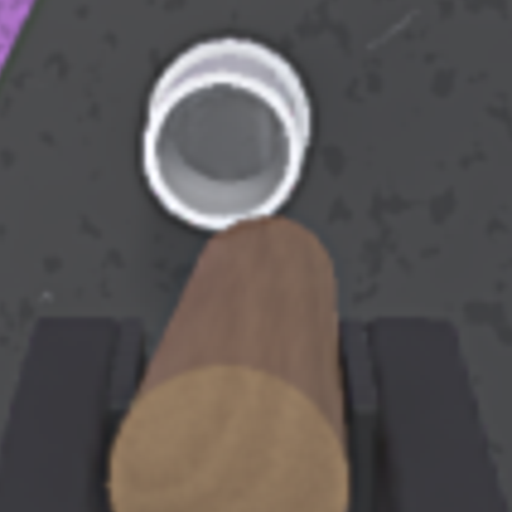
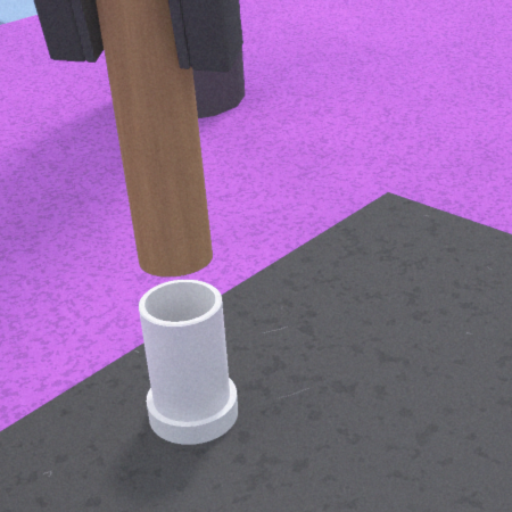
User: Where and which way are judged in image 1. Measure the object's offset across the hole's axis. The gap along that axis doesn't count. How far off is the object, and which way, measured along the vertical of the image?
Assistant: 14 mm toward the bottom

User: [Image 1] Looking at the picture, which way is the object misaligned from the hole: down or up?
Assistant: Down

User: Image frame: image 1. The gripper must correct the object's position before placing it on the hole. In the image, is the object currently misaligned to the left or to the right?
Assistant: To the right

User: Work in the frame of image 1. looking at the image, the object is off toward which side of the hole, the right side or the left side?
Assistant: the right side

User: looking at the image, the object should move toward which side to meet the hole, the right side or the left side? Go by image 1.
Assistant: the left side

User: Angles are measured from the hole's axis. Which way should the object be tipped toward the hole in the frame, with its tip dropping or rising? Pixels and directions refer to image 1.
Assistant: rising

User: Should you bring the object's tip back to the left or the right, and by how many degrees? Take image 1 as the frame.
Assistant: The left, 2°

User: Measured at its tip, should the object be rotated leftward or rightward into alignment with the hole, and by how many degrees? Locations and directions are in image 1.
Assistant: Leftward, 2°

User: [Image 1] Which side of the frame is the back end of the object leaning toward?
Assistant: Left
